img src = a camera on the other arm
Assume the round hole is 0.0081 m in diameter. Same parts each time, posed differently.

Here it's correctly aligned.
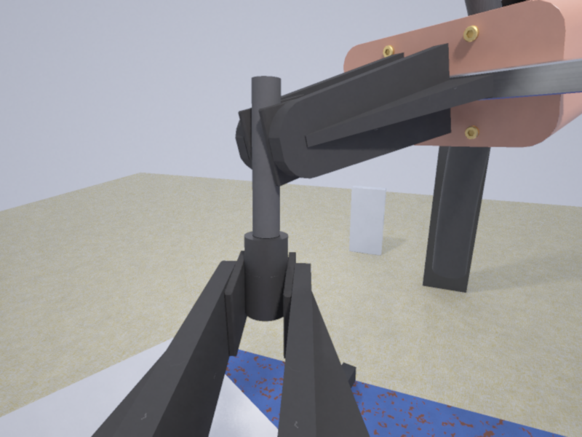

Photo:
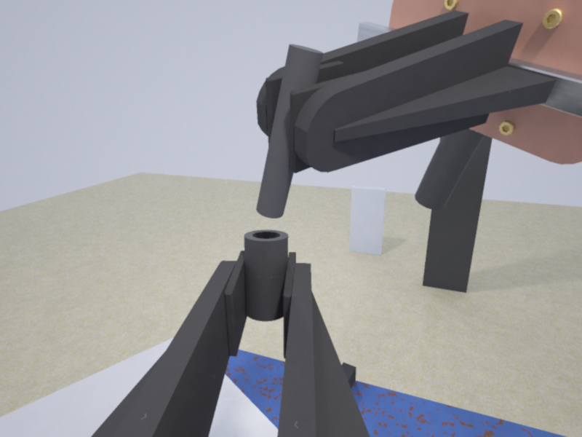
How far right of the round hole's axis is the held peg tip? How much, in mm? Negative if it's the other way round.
1.0

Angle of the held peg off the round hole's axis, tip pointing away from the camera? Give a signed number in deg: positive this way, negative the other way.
19.2

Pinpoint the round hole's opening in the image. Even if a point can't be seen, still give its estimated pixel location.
(266, 235)

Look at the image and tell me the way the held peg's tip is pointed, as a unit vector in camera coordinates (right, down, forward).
[-0.22, 0.84, 0.50]

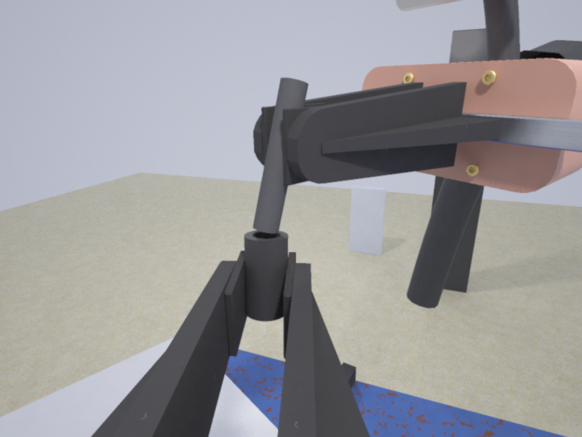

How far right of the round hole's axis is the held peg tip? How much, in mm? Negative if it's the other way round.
-0.2

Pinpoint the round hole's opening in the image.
(266, 235)

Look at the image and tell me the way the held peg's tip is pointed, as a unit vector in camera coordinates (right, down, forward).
[-0.20, 0.96, 0.20]

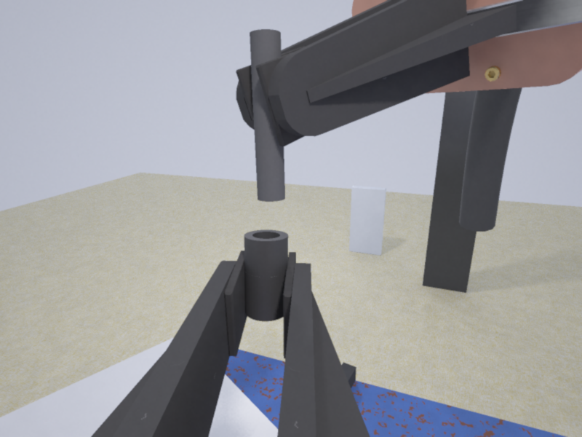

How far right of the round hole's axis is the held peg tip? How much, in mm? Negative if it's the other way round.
1.5

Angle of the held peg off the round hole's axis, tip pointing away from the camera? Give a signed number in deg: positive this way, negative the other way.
2.6

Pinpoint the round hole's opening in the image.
(266, 235)

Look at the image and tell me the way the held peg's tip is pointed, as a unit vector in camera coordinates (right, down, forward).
[0.02, 0.97, 0.26]

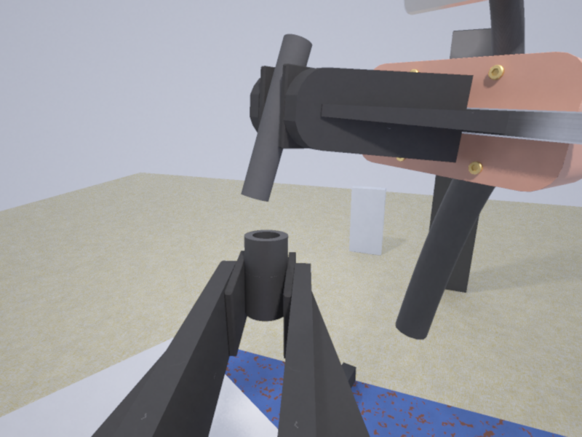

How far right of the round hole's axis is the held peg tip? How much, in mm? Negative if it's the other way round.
-3.2

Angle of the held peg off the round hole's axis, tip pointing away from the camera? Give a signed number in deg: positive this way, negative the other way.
-3.7

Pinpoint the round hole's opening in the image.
(266, 235)

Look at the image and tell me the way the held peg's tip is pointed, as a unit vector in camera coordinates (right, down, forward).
[-0.28, 0.95, 0.12]

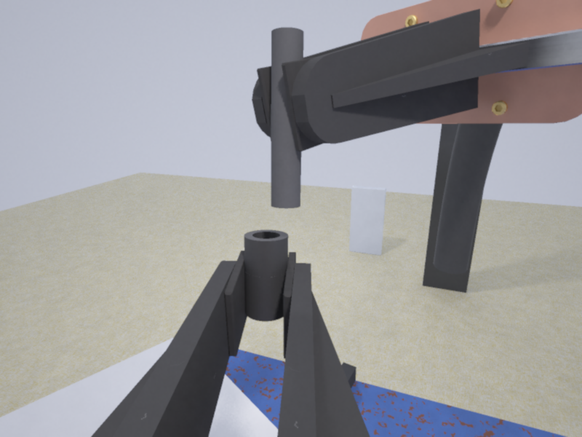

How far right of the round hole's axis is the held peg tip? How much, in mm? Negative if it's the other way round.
5.3

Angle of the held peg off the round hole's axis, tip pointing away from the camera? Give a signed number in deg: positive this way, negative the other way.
0.0

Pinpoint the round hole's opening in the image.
(266, 235)

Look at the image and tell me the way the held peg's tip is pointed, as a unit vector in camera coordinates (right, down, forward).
[-0.01, 0.98, 0.21]

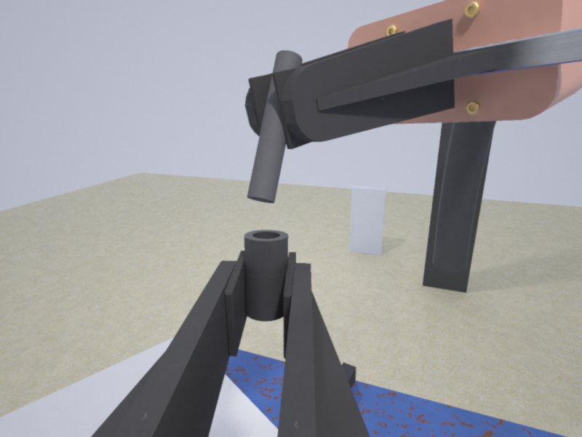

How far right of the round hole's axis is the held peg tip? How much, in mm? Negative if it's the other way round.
-1.6

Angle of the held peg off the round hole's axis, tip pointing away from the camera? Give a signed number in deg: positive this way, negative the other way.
-17.3

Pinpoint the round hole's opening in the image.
(266, 235)

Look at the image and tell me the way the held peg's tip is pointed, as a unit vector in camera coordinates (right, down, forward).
[-0.19, 0.98, -0.10]
